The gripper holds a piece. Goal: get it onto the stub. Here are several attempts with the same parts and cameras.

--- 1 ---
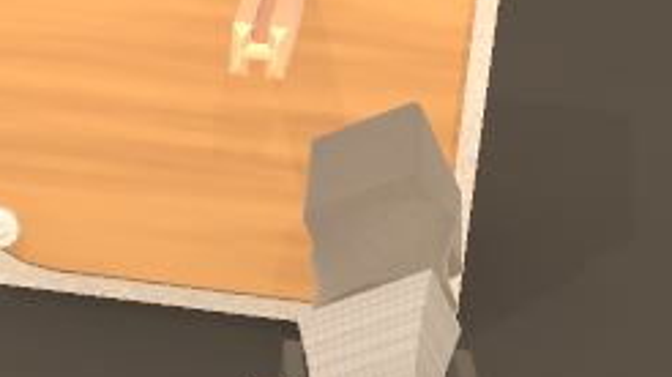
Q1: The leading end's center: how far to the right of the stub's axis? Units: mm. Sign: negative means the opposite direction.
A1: 14.9
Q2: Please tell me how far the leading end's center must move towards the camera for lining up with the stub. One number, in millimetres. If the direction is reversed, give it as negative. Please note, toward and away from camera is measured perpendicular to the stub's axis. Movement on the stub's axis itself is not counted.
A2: 8.2
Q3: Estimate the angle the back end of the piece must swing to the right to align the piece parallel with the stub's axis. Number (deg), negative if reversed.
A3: -3.5
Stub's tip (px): (257, 55)
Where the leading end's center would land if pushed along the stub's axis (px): (386, 163)

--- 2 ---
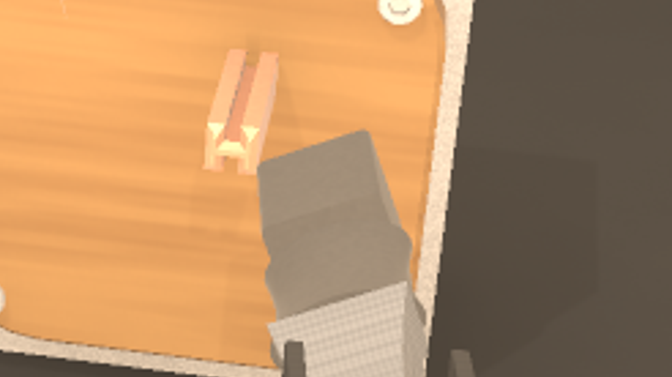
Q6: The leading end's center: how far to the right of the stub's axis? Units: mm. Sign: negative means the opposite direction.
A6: 10.7
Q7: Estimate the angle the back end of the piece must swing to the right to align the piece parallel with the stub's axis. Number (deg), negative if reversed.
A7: -7.6
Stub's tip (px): (230, 153)
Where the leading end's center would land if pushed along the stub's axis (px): (335, 163)

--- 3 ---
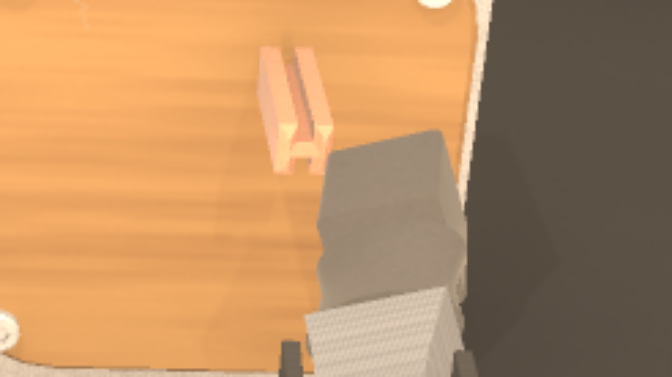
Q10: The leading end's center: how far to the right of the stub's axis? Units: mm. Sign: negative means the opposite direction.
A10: 7.8
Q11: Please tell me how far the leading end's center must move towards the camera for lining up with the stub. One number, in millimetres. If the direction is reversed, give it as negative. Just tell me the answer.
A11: 6.1
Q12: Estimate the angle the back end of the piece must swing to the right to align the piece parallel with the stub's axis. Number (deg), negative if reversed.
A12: 9.7
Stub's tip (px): (305, 154)
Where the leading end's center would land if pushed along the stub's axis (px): (395, 185)

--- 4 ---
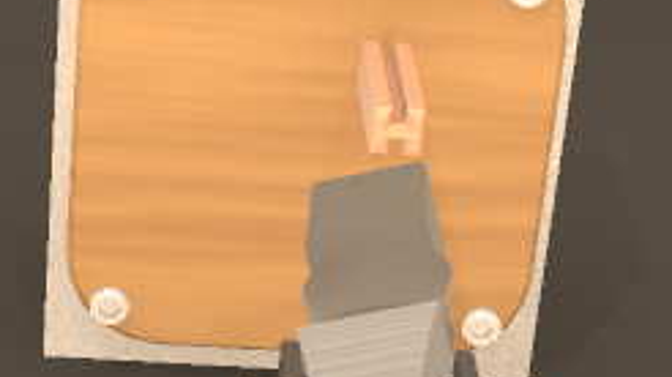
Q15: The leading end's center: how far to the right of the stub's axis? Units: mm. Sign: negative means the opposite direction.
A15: -3.5
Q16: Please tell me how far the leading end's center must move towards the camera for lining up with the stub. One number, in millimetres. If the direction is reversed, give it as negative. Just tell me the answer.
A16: 1.5
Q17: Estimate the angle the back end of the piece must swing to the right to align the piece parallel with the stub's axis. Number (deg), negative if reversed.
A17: 4.3
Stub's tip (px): (397, 135)
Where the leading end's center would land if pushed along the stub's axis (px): (367, 154)

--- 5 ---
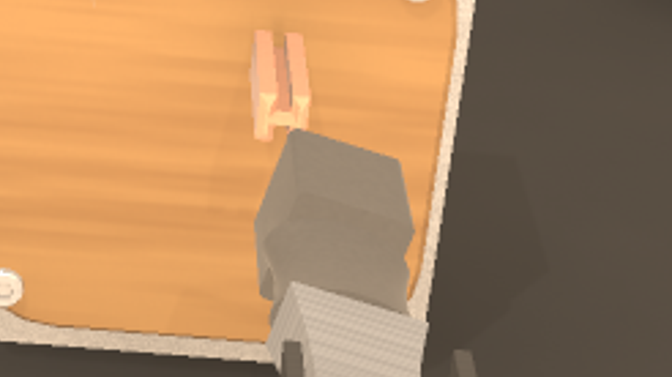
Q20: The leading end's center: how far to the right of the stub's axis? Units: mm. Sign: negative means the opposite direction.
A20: 3.6
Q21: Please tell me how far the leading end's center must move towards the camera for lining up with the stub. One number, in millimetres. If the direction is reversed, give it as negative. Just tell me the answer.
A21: -0.7
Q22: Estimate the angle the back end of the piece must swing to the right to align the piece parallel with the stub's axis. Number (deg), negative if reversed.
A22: -0.2
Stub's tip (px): (283, 122)
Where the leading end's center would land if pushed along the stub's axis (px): (316, 112)
